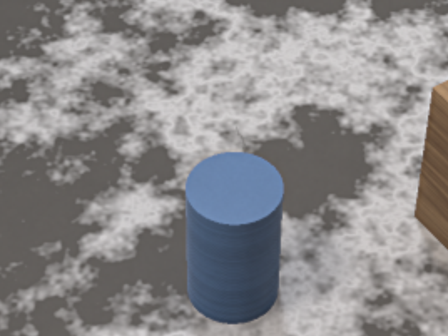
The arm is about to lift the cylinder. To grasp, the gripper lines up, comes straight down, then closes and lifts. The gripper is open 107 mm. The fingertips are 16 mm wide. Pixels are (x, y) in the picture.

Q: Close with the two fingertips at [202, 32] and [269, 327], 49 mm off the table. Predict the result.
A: The fingers miss it, and close on air.
